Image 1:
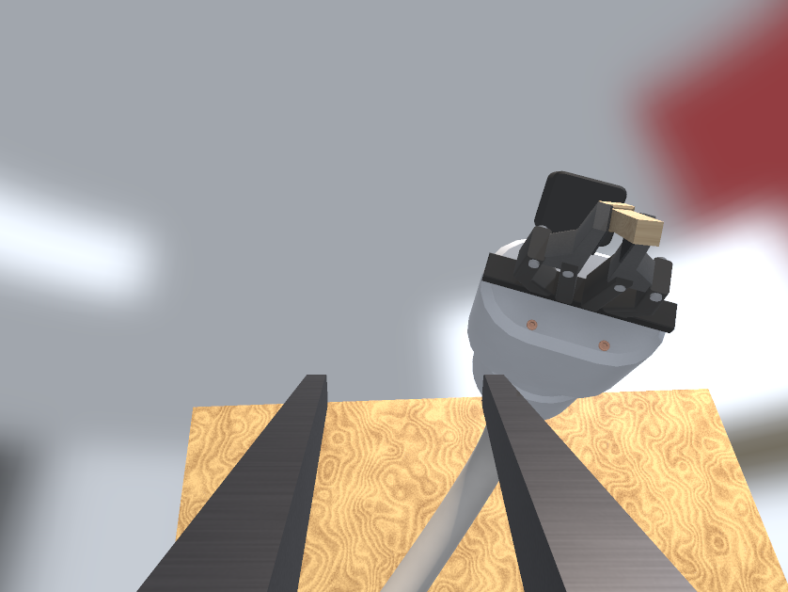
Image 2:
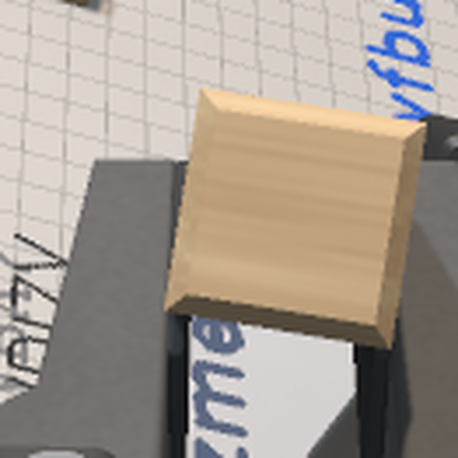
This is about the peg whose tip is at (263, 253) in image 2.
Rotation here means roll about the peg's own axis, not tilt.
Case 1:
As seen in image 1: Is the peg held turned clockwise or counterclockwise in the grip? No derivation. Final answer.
Counterclockwise
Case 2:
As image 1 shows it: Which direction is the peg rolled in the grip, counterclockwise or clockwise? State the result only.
Counterclockwise
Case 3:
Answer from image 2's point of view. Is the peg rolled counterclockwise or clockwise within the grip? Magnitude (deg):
9° clockwise
